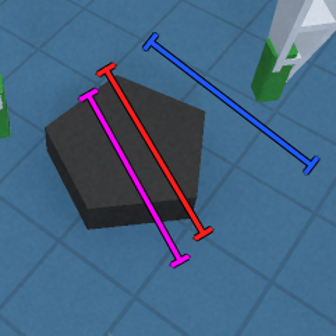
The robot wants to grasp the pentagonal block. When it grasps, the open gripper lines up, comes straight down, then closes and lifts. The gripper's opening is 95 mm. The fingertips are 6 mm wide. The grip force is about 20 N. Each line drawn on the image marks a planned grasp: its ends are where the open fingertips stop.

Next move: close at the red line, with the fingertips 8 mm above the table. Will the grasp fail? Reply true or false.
false
